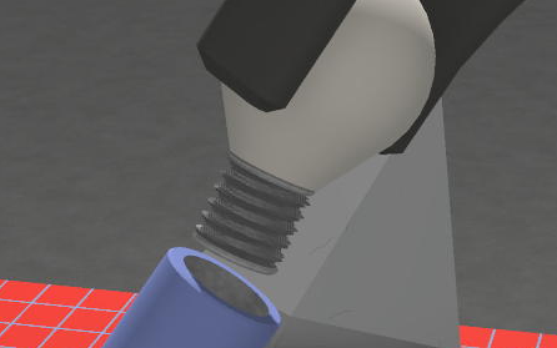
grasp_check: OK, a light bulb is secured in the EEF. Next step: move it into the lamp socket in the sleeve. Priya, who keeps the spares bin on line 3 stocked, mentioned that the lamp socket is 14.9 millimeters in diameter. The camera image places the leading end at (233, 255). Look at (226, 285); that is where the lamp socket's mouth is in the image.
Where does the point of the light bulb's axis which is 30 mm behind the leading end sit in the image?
(321, 70)

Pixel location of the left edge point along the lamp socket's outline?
(184, 257)

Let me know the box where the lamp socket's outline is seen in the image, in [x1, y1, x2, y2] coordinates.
[183, 255, 268, 316]

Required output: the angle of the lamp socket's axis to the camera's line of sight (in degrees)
75°

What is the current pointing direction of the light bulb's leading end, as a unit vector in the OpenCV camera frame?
[-0.44, 0.89, 0.10]

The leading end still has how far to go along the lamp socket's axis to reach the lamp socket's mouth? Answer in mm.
4.5 mm

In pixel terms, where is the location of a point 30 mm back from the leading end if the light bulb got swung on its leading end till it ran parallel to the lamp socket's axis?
(350, 89)

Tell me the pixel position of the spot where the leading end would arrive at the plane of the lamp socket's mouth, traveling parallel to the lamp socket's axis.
(216, 279)

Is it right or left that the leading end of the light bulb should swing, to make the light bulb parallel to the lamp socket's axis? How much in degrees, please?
Left, 9°

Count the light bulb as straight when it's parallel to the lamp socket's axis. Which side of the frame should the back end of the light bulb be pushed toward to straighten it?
Right

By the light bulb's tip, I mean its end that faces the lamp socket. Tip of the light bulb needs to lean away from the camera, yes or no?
Yes
